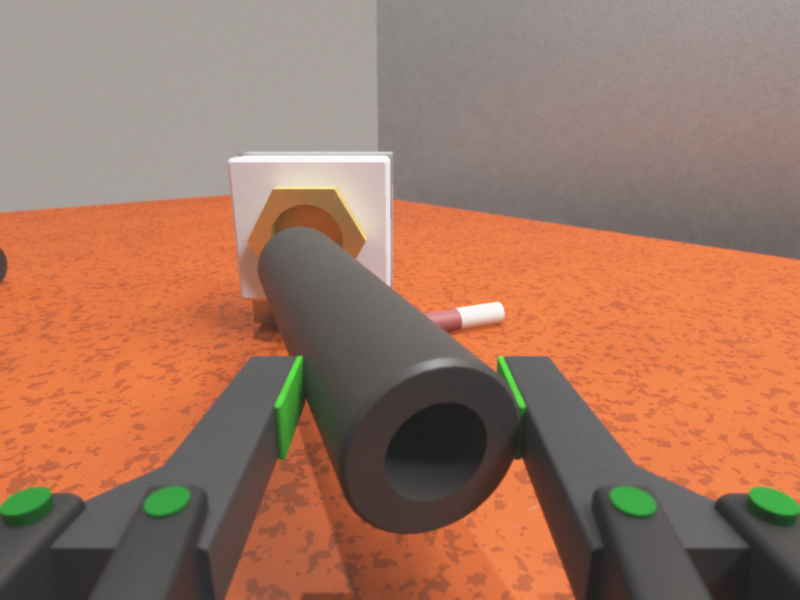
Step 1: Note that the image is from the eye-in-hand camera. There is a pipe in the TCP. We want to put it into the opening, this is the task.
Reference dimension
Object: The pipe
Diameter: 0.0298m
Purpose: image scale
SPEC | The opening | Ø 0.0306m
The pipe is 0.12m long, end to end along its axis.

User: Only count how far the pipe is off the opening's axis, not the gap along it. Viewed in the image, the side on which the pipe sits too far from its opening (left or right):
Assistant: Right

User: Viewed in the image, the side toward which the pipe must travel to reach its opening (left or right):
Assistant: Left

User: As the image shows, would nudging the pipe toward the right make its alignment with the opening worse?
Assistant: Yes

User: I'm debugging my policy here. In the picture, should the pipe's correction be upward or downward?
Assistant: Upward

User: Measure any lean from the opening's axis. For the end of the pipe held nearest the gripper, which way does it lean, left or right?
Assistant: right
